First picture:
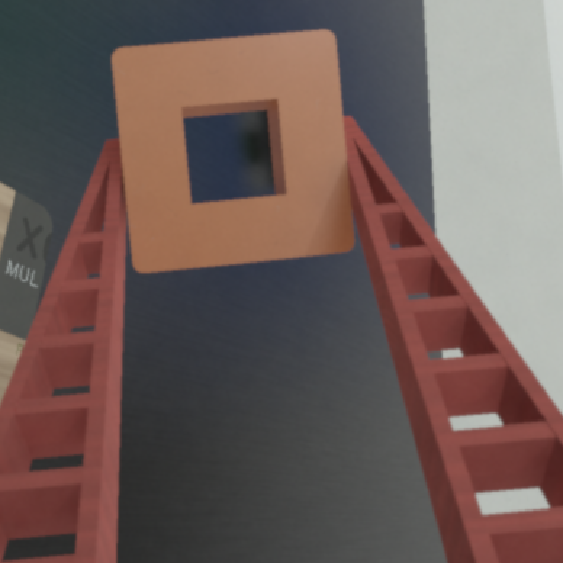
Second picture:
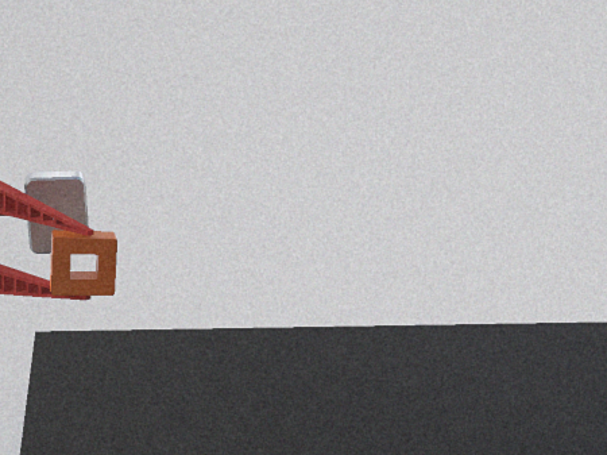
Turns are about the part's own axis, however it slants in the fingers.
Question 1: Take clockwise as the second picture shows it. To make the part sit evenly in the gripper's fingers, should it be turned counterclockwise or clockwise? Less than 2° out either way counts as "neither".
neither

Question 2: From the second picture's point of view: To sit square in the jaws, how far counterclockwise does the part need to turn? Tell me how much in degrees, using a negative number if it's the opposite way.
0
